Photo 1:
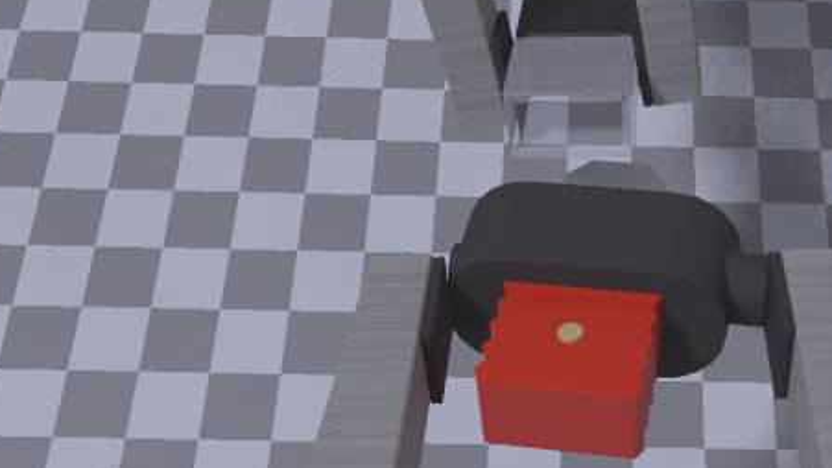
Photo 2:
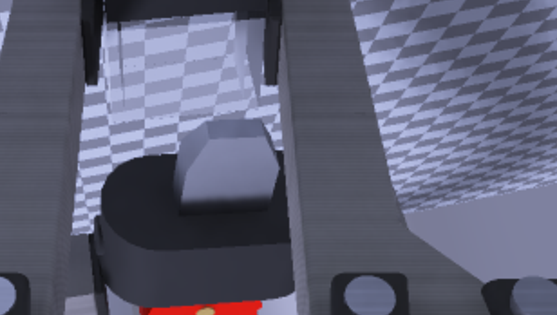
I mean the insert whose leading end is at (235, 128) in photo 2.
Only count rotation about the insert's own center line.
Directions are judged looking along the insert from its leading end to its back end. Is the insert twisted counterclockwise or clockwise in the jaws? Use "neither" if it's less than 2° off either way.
neither
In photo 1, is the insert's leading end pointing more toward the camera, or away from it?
Away
